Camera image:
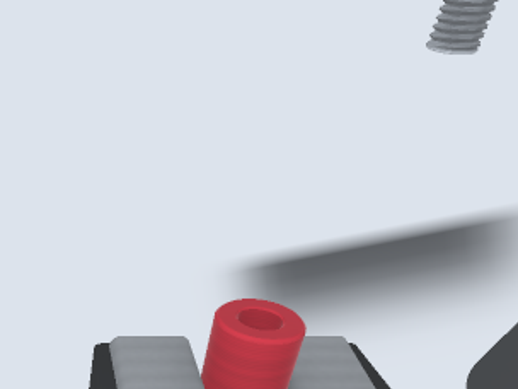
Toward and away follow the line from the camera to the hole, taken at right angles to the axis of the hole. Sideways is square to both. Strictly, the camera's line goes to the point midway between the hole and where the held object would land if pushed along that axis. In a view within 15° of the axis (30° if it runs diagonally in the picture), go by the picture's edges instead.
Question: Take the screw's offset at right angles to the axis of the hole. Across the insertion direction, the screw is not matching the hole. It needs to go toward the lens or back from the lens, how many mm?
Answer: Toward the lens, 5.5 mm.

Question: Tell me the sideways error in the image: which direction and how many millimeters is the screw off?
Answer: Right, 8.6 mm

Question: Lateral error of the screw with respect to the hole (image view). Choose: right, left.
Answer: Right
